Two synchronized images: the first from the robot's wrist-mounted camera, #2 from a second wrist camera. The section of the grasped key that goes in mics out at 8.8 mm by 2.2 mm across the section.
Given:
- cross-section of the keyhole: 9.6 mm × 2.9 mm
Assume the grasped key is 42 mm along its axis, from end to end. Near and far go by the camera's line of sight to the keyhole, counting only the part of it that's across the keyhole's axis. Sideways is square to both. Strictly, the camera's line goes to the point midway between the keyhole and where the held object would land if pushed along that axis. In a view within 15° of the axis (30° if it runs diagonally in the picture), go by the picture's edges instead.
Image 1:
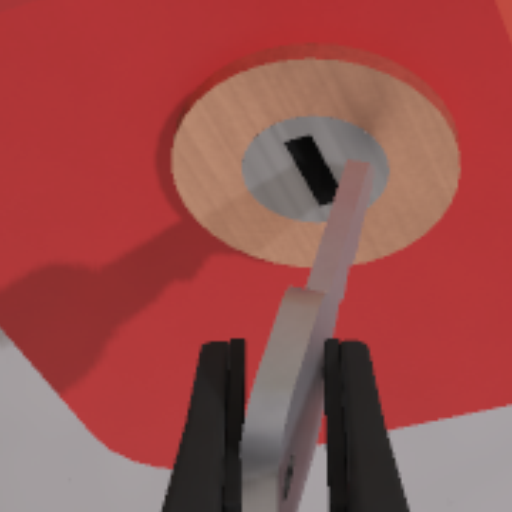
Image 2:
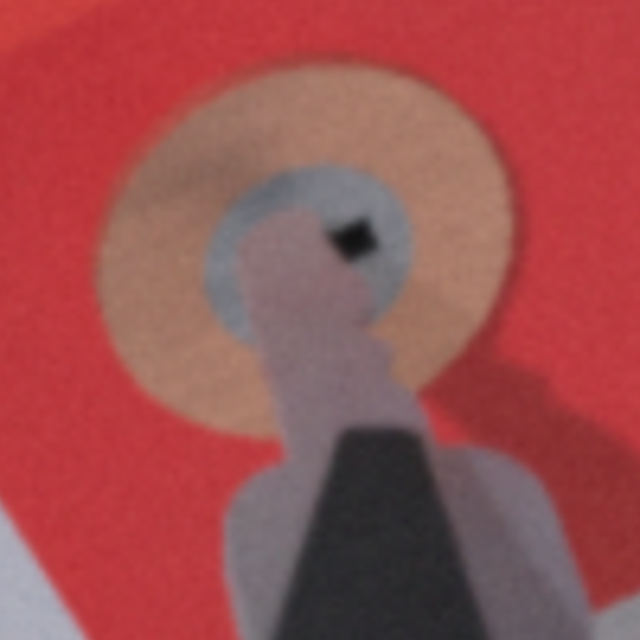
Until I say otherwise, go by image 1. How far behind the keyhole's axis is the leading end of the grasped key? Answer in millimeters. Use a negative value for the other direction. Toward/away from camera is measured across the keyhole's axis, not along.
-1.9
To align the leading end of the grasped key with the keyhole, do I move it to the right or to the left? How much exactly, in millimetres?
4.7 mm left
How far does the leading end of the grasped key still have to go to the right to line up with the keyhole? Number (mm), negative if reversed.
-4.7
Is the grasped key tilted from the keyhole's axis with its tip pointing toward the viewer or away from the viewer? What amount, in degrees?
3° away
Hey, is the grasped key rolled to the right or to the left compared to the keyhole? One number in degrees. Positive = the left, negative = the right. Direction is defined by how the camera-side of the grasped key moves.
-23
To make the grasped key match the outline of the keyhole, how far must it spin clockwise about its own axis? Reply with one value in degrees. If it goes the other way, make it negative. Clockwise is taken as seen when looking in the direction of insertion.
-23
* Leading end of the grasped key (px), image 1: (362, 175)
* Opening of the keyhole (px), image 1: (315, 171)
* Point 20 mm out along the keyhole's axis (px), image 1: (308, 324)
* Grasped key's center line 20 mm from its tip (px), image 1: (317, 320)
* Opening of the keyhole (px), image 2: (310, 261)
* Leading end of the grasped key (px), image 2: (293, 221)
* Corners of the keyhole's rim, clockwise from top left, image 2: (238, 276), (366, 214), (380, 247), (254, 308)
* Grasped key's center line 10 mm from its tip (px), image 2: (325, 326)
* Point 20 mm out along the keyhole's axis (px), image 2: (396, 427)
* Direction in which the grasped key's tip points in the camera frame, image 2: [-0.22, -0.74, 0.64]
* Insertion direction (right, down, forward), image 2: [-0.29, -0.59, 0.75]
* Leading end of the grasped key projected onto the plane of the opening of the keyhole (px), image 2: (283, 203)
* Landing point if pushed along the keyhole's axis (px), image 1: (362, 158)
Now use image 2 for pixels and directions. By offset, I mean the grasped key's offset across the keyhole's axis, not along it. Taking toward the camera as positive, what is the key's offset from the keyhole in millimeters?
5.1 mm
